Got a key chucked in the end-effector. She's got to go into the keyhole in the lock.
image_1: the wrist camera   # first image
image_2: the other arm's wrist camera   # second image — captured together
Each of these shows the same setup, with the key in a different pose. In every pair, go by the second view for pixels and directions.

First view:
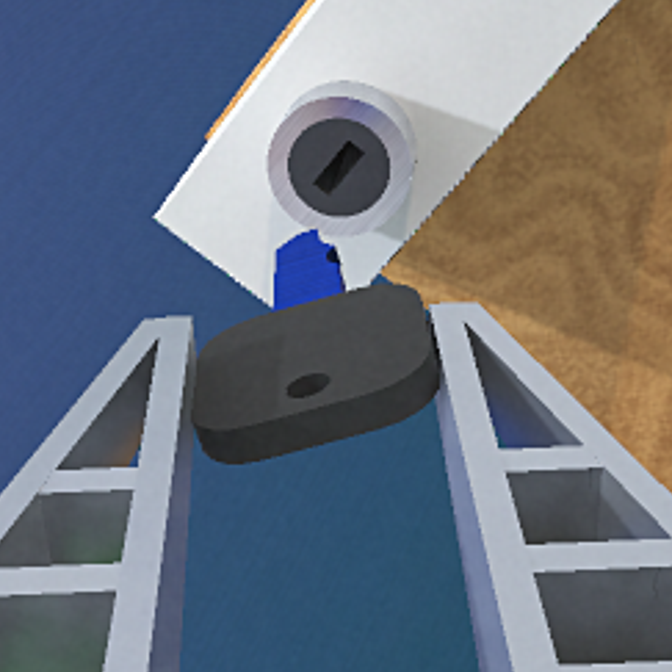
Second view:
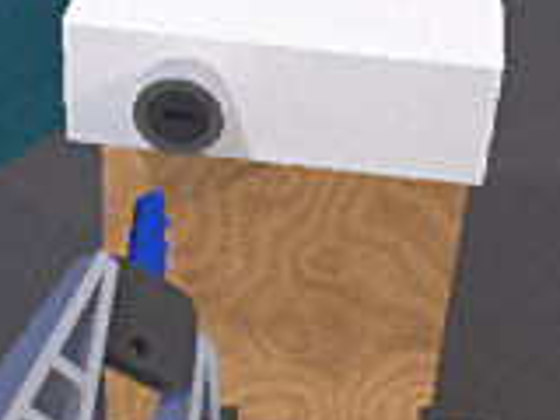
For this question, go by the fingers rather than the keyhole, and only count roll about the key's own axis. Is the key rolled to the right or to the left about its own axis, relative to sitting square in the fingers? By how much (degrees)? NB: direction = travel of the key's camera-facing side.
14 deg left
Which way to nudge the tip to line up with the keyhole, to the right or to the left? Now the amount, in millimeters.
0.1 mm left
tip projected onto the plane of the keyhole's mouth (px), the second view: [178, 117]
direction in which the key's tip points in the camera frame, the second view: [0.05, -0.69, 0.72]

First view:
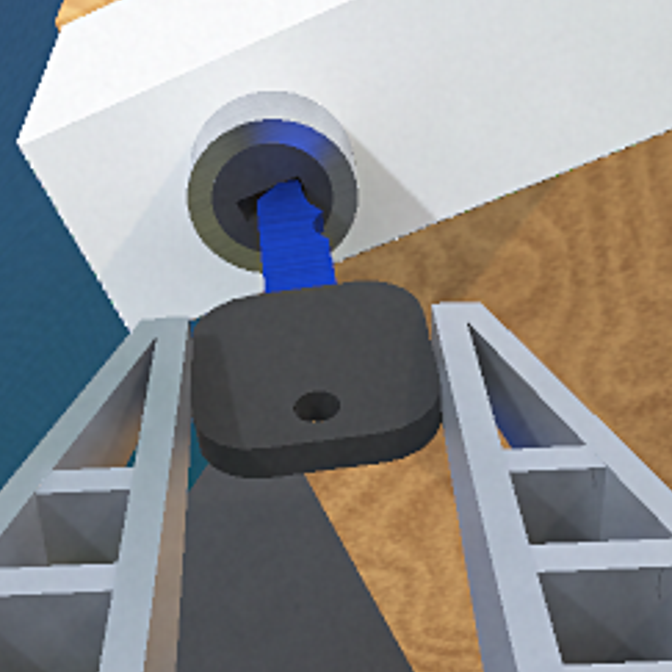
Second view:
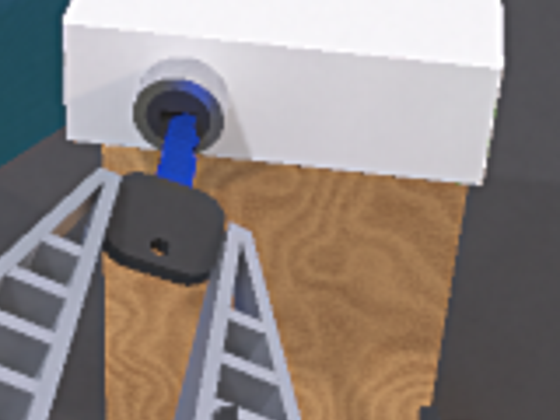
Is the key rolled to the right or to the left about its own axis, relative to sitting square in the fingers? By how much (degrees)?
4 deg left
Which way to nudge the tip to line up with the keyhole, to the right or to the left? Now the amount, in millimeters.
2.1 mm left
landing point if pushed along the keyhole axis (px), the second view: [189, 117]
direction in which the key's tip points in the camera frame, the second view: [0.12, -0.68, 0.72]

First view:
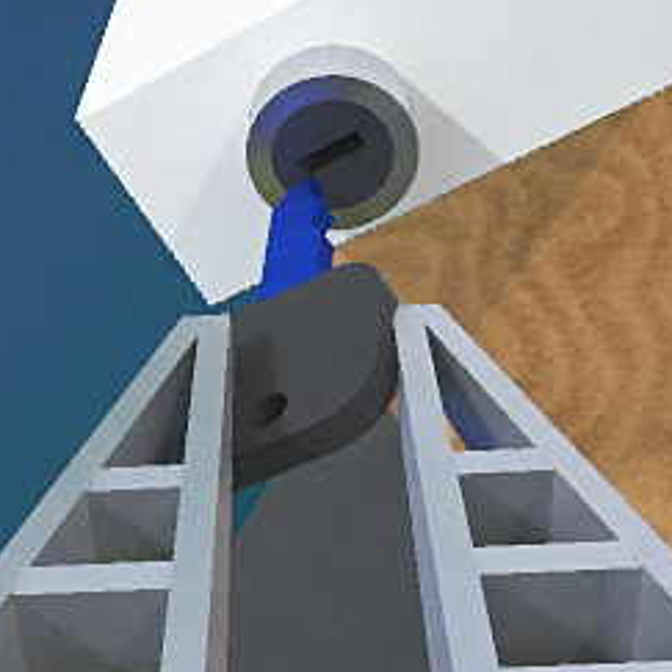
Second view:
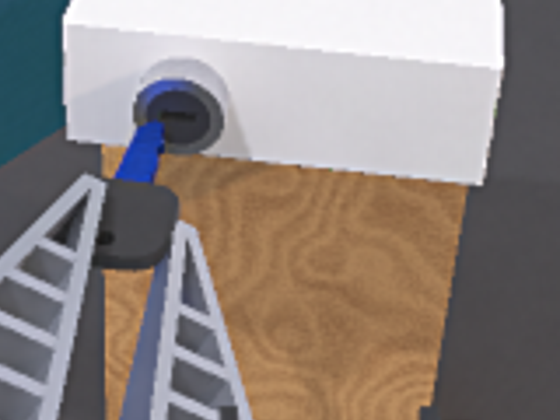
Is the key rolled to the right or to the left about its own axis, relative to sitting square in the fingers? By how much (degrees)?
30 deg left
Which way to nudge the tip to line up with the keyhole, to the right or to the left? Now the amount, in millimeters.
3.3 mm right
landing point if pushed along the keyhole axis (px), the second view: [159, 121]
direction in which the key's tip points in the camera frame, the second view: [0.21, -0.60, 0.77]

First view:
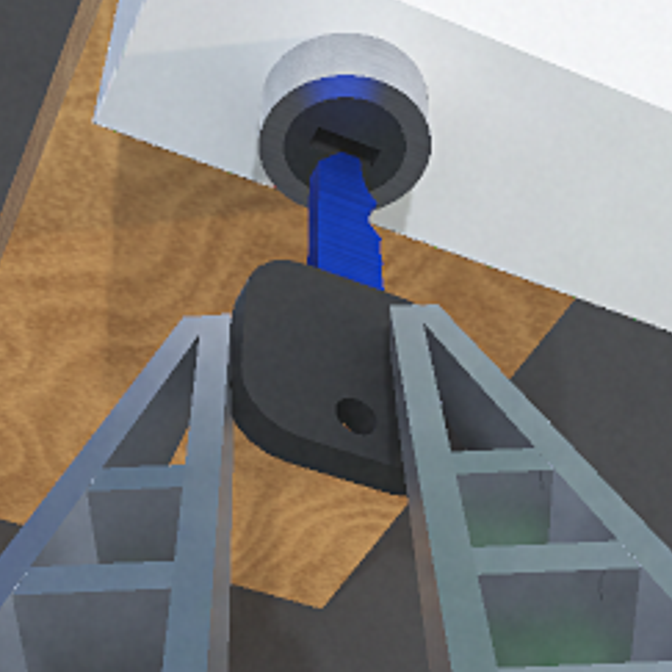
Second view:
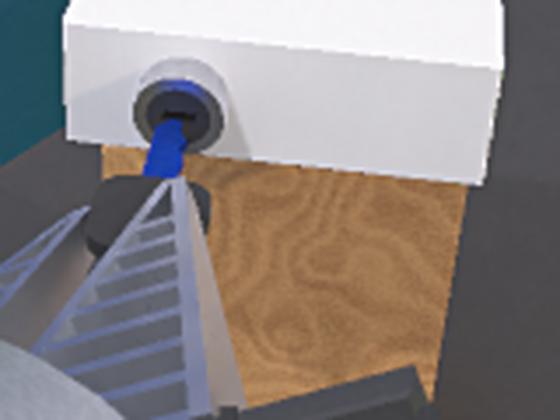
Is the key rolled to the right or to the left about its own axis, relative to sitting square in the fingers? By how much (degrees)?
27 deg right
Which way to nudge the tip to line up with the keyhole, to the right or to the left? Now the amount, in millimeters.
0.1 mm left
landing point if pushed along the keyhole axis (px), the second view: [178, 117]
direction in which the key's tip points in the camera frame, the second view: [0.12, -0.59, 0.80]
